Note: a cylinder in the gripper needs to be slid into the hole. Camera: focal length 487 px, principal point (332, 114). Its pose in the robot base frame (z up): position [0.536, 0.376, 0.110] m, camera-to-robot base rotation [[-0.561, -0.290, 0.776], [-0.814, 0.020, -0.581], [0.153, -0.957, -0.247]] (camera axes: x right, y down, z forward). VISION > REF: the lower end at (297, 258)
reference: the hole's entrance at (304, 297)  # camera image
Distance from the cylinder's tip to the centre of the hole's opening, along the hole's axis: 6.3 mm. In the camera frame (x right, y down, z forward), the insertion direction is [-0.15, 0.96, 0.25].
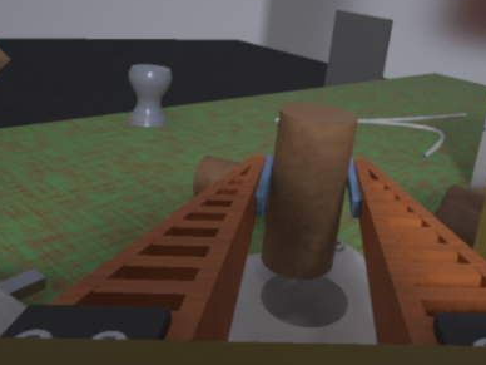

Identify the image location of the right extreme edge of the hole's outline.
(348, 303)
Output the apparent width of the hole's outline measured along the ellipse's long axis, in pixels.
88 px
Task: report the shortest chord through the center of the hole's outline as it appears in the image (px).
54 px
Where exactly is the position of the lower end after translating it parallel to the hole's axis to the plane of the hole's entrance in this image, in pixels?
(294, 277)
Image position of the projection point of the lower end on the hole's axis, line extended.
(308, 277)
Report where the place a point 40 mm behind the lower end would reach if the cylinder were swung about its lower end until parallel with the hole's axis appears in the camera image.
(316, 129)
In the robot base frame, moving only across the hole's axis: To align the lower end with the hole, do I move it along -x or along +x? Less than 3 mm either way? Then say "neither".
-x
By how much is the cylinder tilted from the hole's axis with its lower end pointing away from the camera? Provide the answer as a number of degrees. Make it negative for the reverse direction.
0
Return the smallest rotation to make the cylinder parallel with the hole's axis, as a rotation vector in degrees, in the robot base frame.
[0, 0, 0]
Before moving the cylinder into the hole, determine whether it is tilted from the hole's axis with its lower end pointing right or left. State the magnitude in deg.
0°
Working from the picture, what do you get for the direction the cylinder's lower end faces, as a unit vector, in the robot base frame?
[0.00, 0.00, -1.00]
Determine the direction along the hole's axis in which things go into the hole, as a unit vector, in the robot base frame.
[0.00, 0.00, -1.00]
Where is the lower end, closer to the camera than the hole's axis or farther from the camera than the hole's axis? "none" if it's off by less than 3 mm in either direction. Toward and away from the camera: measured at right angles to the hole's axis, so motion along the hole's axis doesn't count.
Farther
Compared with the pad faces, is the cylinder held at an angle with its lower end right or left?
Left
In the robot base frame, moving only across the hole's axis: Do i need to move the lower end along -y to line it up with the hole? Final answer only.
No
